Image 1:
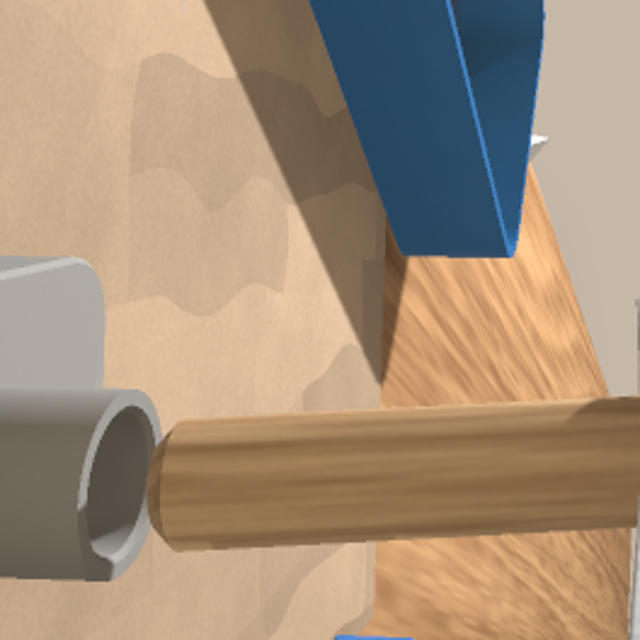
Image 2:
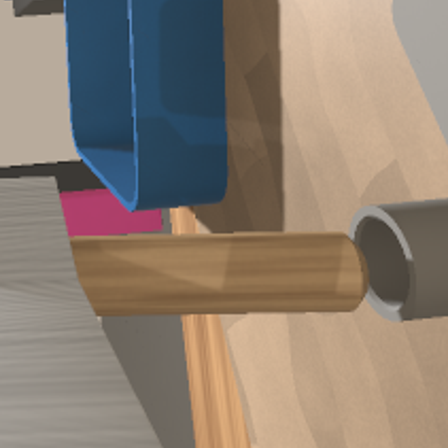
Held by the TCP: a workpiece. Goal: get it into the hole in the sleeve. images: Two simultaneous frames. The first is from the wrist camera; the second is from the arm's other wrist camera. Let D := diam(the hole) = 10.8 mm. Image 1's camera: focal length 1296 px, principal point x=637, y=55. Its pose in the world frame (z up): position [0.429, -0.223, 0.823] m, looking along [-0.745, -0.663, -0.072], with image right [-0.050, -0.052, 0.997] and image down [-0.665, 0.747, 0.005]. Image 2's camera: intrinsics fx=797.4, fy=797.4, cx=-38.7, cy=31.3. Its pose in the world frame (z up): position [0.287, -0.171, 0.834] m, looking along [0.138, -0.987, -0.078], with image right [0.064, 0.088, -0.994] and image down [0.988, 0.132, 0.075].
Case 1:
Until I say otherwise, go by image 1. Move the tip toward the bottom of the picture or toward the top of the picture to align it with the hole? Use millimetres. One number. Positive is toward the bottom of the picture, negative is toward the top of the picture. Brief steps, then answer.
Tip at x=162, y=485, hole at x=123, y=483
Gap along the axis ≈ 3.4 mm
Pushed straight in, it lands at x=119, y=484
Its miss has a component of 1.0 px toward the bottom of the picture
Scale that way ≈ 13.66 px/mm
Offset = 1.0 / 13.66 = 0.1 mm
Final answer: -0.1
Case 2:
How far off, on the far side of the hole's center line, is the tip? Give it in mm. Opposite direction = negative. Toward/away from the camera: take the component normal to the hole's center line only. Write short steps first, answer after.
Image 1: tip at x=162, y=485, hole at x=123, y=483
Image 2: tip at x=355, y=270, hole at x=380, y=262
Let g be the gap along the axis, d the offset away from image 1's camera, and s the offset downward in image 1
s ≈ 0.1 mm
In image 1 it looks 2.8 mm out along the axis: 0.91 g + 0.41 d = 2.8
In image 2 it looks 0.7 mm across the axis (down is positive): -1.0 d + 0.07 s = 0.7
Solving: g = 3.4 mm, d = -0.7 mm
Final answer: -0.7
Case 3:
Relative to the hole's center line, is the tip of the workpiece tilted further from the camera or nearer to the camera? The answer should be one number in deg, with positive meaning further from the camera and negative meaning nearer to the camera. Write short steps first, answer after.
If it were straight, the workpiece would be seen about 67° from end-on
It's seen about 71° from end-on
Its tail end leans 71 - 67 = 4° further from the camera, so its tip points nearer to the camera
Final answer: -4
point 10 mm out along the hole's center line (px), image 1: x=247, y=487
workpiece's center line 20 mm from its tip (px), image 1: x=420, y=471
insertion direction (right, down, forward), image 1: [-1.00, -0.01, 0.07]
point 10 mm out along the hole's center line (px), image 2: x=304, y=270
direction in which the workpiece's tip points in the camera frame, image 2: [1.00, -0.02, -0.02]
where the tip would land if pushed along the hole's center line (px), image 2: x=381, y=267
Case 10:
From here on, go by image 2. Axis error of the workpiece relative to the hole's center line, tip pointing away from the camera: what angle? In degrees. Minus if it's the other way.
-4
